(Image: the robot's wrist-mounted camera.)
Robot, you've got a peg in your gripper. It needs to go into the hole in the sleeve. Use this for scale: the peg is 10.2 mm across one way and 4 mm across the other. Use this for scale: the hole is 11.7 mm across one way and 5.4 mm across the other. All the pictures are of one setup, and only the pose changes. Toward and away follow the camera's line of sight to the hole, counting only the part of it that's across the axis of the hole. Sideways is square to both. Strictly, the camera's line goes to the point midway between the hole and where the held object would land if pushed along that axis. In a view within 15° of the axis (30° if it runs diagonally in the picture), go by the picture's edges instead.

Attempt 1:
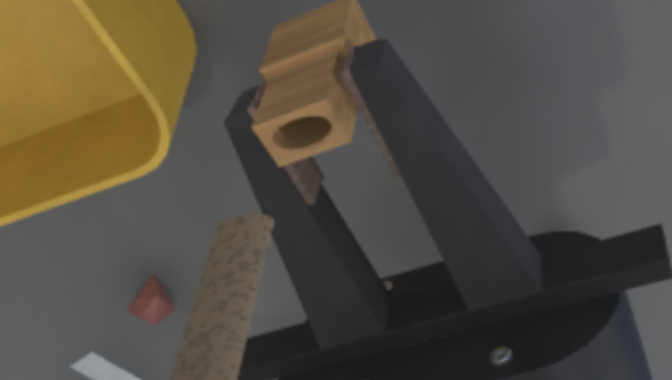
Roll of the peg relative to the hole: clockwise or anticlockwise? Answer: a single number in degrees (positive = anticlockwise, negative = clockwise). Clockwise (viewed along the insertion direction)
-9
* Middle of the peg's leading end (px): [245, 225]
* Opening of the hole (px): [301, 134]
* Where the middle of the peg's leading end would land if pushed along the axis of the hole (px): [267, 155]
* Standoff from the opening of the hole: 19.7 mm

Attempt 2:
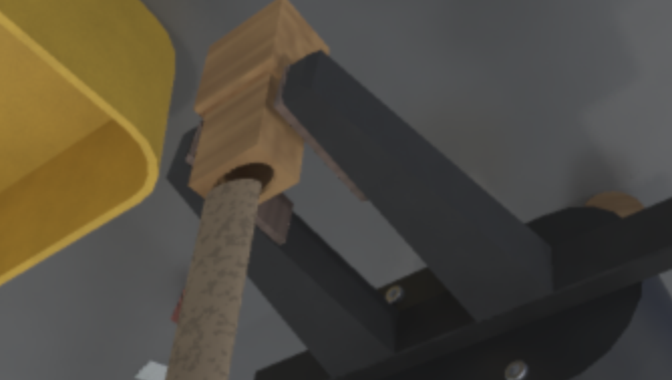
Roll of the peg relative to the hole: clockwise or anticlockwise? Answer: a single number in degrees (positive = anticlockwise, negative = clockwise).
-10
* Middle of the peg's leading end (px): [233, 191]
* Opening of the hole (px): [243, 183]
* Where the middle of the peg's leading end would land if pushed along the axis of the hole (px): [233, 190]
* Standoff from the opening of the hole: 0.2 mm

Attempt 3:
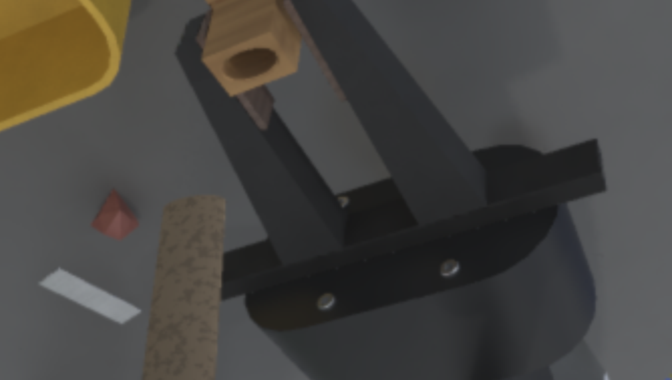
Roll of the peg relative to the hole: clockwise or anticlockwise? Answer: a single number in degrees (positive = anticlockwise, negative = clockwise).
-15
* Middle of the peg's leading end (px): [194, 205]
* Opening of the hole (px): [249, 65]
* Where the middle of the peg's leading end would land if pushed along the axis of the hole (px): [227, 56]
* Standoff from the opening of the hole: 38.2 mm

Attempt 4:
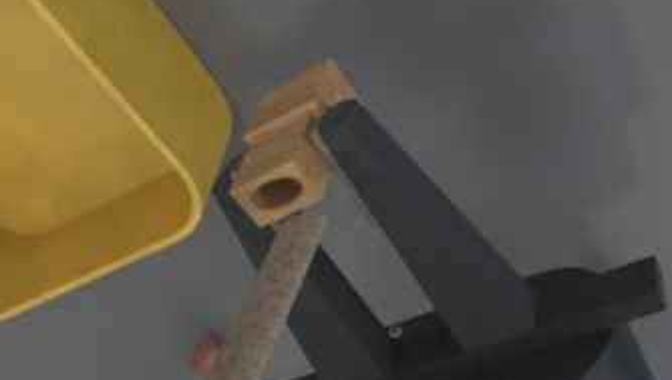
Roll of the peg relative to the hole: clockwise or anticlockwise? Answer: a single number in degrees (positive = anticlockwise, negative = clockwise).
0
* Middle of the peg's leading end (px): [303, 224]
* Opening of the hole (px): [275, 195]
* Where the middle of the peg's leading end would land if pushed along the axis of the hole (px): [322, 170]
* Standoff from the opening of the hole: 16.1 mm

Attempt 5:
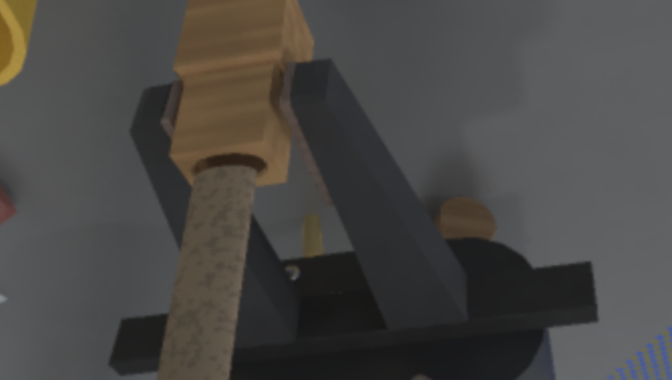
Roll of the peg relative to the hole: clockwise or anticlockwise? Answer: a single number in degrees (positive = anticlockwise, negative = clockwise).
0
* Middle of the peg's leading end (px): [225, 175]
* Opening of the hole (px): [229, 169]
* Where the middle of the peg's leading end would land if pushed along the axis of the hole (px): [226, 169]
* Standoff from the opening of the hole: 1.3 mm

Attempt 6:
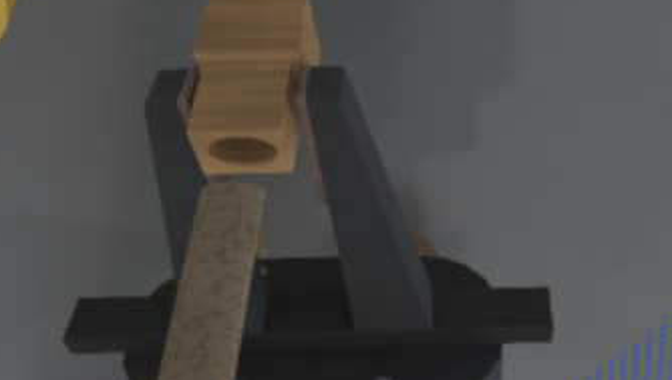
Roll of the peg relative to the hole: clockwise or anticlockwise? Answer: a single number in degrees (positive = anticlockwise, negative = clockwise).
0
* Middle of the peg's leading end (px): [233, 191]
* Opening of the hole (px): [241, 152]
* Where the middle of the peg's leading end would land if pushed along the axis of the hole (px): [241, 152]
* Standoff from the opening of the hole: 9.1 mm

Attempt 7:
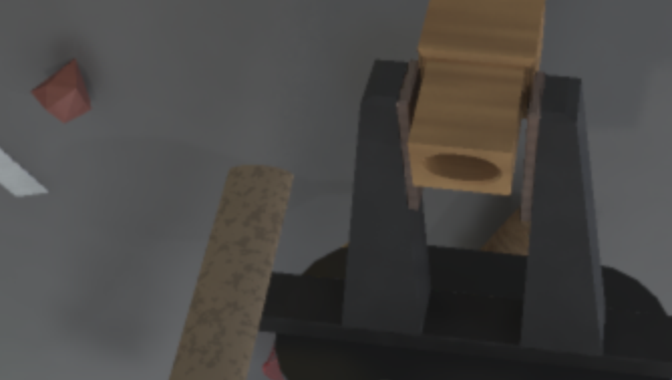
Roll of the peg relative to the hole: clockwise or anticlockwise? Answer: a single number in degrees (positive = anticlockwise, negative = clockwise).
0
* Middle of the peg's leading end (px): [261, 174]
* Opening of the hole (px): [460, 169]
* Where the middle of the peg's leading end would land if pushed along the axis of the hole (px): [263, 168]
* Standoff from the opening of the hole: 1.2 mm

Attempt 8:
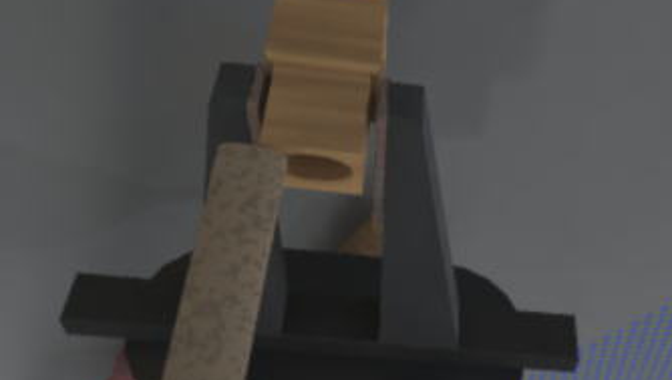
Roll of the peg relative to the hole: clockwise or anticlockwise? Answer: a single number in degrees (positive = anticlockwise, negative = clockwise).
-4
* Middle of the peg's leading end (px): [253, 153]
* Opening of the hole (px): [312, 169]
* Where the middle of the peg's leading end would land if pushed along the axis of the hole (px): [253, 151]
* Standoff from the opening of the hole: 0.4 mm
